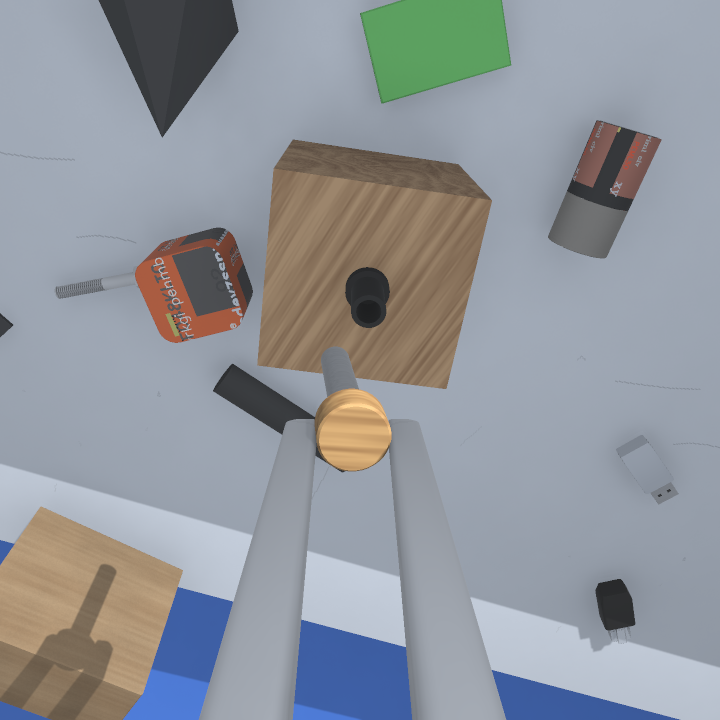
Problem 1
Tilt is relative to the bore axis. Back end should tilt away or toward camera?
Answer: away
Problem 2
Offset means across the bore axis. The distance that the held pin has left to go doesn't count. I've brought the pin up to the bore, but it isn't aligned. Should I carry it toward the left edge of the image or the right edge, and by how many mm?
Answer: The right edge, 9.8 mm
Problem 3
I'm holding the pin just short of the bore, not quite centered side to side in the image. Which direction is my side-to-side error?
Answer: Leftward.
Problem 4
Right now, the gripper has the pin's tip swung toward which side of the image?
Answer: Left
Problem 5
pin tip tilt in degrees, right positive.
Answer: -6
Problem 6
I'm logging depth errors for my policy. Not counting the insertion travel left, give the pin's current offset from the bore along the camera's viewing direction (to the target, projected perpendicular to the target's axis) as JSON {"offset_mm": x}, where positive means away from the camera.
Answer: {"offset_mm": 0.8}
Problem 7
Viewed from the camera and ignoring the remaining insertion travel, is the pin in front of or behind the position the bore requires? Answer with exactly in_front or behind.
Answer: behind
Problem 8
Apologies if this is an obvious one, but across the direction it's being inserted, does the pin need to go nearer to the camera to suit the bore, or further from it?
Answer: nearer
